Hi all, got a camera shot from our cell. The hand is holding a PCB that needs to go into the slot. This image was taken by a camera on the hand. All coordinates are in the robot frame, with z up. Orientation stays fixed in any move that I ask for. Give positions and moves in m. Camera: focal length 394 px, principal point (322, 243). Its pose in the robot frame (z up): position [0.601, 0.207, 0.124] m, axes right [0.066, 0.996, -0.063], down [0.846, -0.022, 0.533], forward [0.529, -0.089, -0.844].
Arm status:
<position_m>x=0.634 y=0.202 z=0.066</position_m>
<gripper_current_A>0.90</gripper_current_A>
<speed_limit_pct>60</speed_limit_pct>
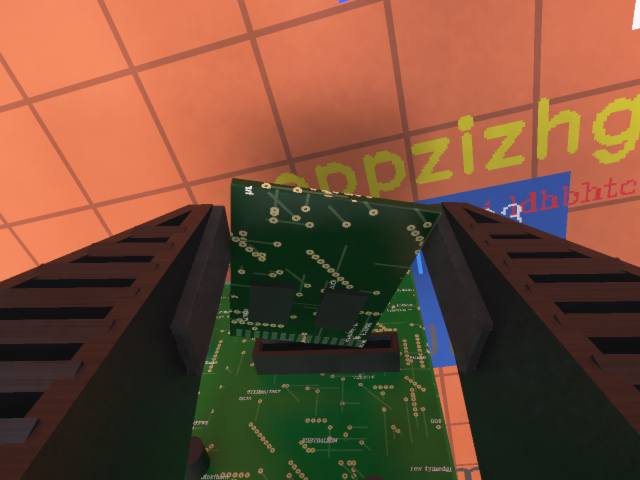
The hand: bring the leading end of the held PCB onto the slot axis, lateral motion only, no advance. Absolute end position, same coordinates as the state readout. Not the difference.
x=0.634 y=0.208 z=0.062
